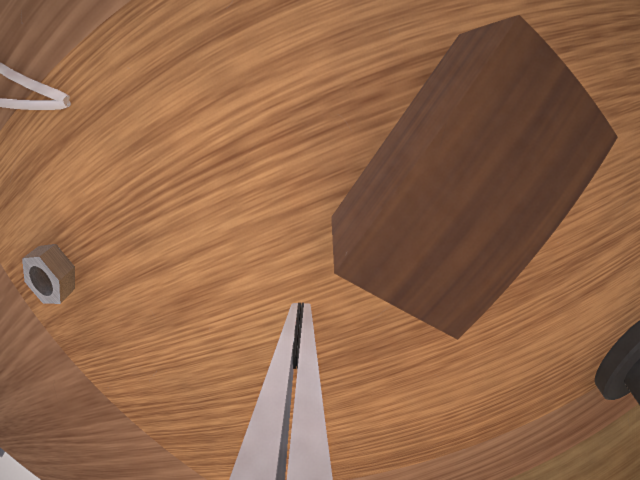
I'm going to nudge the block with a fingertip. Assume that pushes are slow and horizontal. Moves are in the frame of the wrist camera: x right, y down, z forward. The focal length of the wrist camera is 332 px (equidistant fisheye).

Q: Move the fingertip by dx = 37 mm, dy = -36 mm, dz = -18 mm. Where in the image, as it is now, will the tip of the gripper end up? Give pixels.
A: (385, 232)

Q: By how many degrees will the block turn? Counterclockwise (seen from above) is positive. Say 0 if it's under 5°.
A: 0

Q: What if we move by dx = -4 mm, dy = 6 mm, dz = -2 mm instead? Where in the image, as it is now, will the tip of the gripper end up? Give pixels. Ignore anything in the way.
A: (292, 321)
